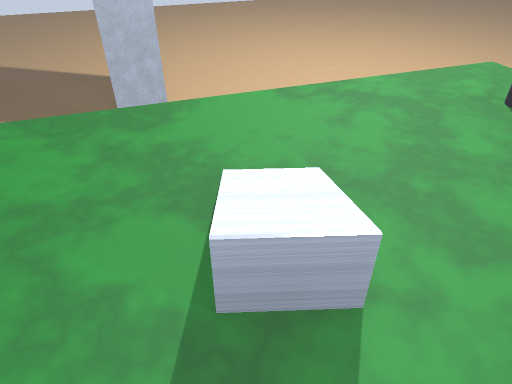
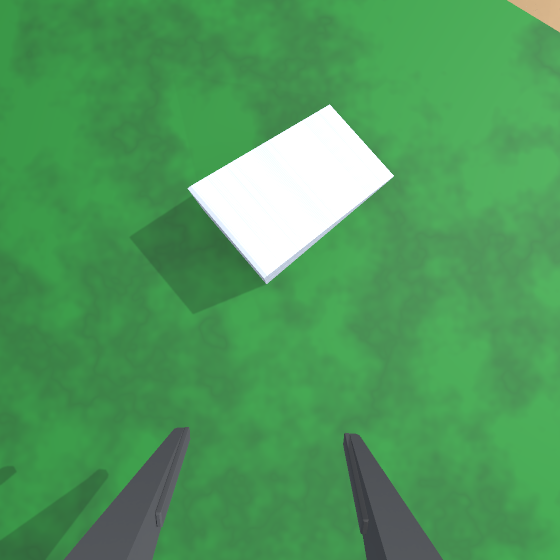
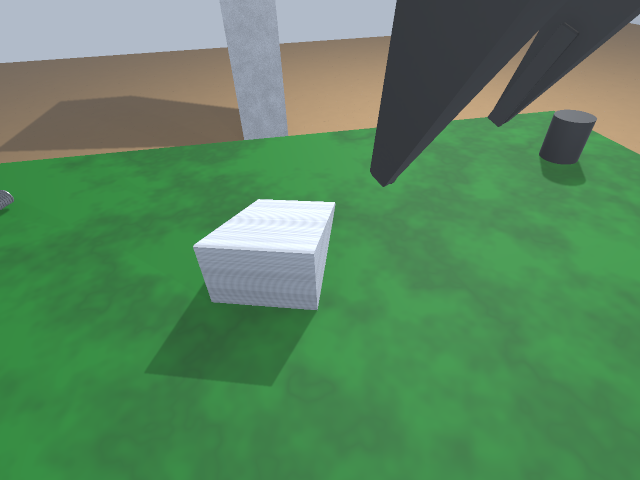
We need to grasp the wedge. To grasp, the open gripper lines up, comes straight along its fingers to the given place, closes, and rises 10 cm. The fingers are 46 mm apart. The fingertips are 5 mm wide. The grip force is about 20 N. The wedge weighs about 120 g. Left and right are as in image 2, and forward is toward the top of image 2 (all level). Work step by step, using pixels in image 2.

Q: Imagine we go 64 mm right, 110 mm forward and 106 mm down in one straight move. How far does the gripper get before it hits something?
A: Path of the gripper's tip: (266, 435) to (378, 191)
Height above the table: 110 mm to 4 mm
After 131 mm, a finger hits the wedge at (316, 220).
Answer: About 131 mm
